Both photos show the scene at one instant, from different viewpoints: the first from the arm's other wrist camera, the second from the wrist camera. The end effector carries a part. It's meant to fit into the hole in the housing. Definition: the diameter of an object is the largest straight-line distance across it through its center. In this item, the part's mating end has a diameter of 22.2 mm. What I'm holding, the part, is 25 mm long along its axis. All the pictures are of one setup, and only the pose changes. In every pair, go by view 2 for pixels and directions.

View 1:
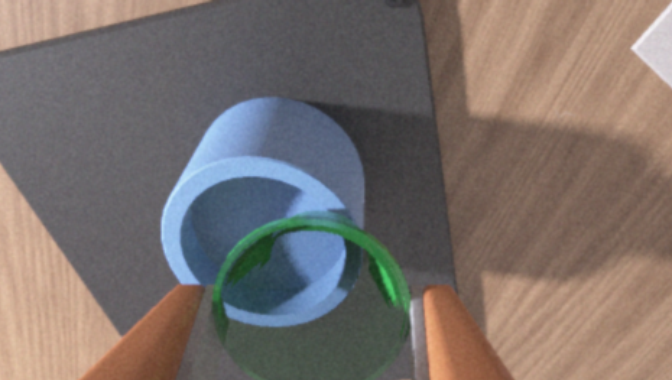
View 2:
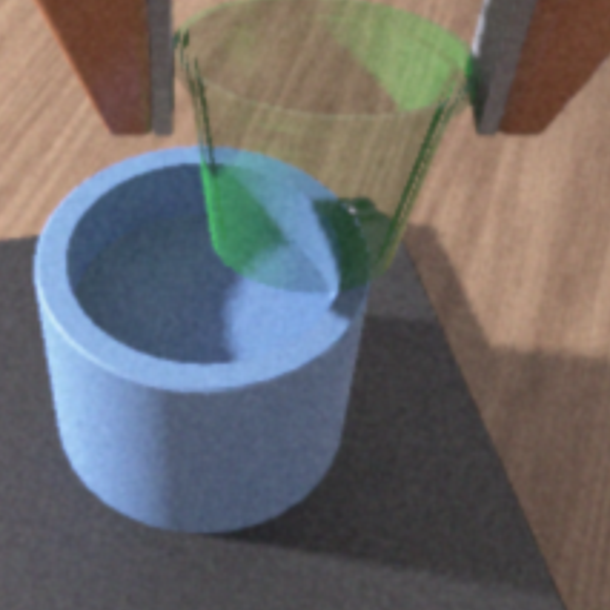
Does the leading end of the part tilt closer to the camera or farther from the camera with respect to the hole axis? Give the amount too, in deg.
Closer, 13°
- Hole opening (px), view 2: (203, 255)
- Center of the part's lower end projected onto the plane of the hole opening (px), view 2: (300, 258)
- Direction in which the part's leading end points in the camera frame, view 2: [-0.05, 0.80, 0.60]

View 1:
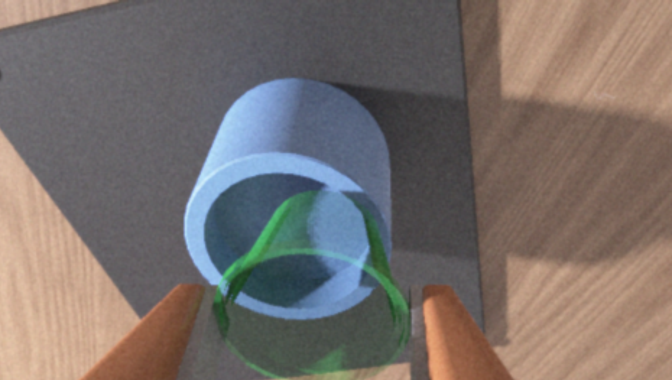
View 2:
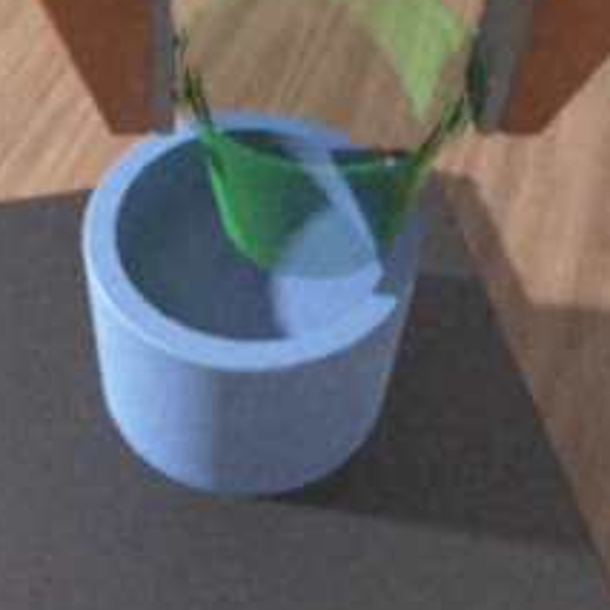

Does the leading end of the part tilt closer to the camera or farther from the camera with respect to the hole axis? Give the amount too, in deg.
0°
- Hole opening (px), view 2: (251, 227)
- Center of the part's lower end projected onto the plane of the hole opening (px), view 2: (311, 211)
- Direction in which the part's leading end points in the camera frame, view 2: [0.02, 0.58, 0.82]

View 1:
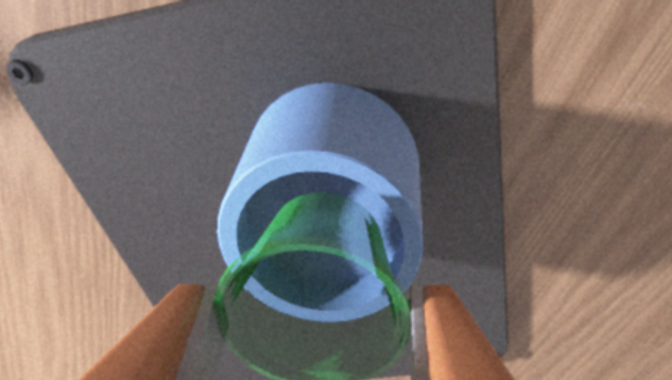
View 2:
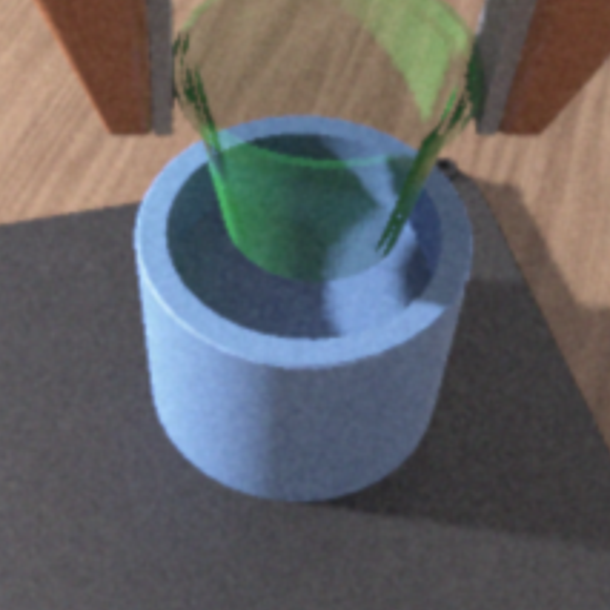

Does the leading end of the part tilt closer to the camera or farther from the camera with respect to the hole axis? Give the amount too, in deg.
0°
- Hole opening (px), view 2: (303, 228)
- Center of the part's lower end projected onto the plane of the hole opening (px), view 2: (313, 215)
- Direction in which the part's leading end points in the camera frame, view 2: [0.03, 0.60, 0.80]

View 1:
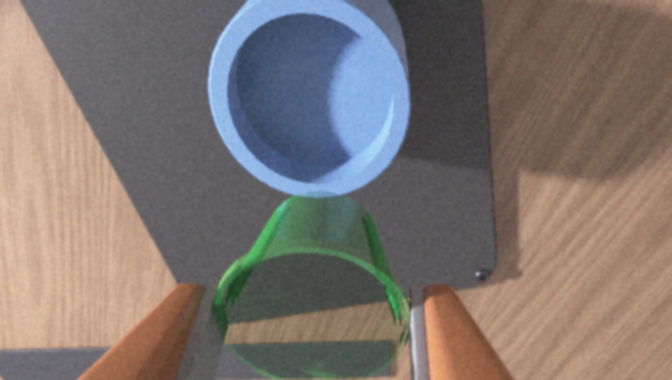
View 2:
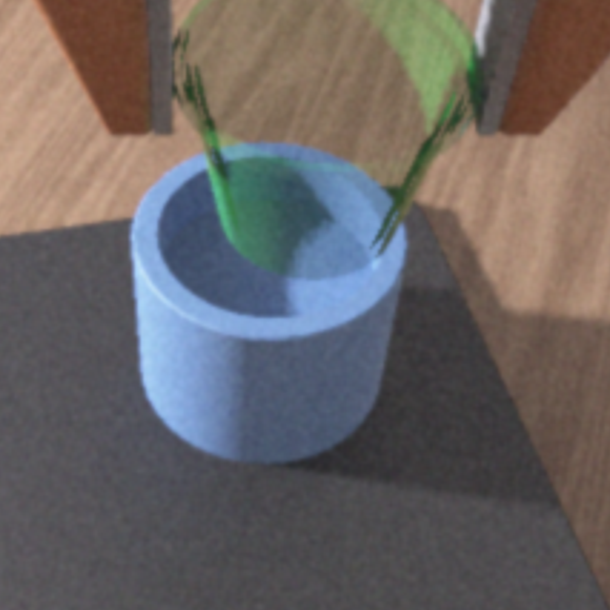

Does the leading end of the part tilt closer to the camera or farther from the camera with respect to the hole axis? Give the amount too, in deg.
Farther, 4°
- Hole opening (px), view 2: (269, 231)
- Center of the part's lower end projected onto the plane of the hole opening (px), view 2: (297, 323)
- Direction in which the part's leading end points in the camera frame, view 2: [0.00, 0.59, 0.81]
